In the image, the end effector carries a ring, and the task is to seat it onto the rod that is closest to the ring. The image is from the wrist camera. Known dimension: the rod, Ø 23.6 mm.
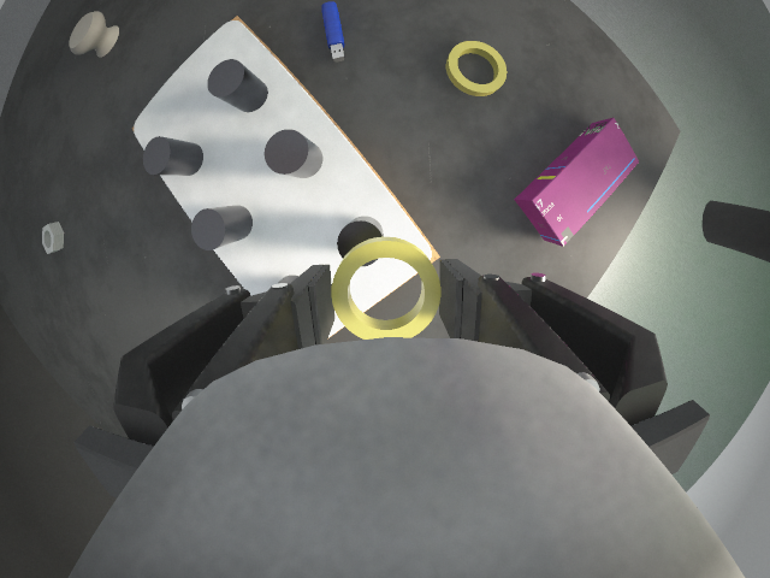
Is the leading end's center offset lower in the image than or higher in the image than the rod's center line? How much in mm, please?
14.7 mm lower

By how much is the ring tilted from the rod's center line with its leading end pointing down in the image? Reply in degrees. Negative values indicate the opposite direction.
-3

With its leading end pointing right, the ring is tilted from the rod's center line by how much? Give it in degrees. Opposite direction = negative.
0

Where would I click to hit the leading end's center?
(385, 287)

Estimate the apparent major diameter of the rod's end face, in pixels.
47

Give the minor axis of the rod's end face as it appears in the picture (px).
46

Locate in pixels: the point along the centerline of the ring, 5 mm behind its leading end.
(386, 291)

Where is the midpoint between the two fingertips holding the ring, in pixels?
(385, 289)

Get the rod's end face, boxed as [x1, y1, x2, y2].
[337, 220, 383, 266]

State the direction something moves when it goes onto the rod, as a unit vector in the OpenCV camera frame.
[-0.01, -0.31, 0.95]

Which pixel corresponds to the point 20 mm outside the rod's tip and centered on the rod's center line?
(357, 251)

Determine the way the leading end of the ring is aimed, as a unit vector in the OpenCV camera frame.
[-0.01, -0.35, 0.94]

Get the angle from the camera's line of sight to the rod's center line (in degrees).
10

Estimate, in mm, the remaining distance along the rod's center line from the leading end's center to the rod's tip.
Can't tell exactly from nearly end-on: probably 16 to 32 mm. A side view would settle it.

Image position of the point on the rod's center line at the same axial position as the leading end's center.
(355, 253)

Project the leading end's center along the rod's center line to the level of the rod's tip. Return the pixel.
(385, 272)

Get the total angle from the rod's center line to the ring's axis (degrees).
3
